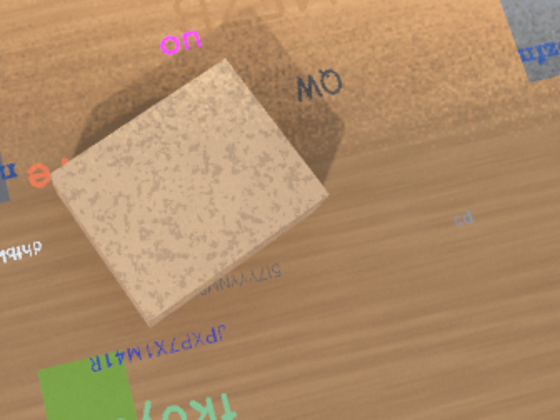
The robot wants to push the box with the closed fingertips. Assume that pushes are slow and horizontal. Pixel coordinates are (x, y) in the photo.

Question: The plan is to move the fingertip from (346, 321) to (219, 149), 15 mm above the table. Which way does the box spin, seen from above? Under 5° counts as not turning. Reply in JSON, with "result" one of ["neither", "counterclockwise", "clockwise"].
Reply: {"result": "counterclockwise"}
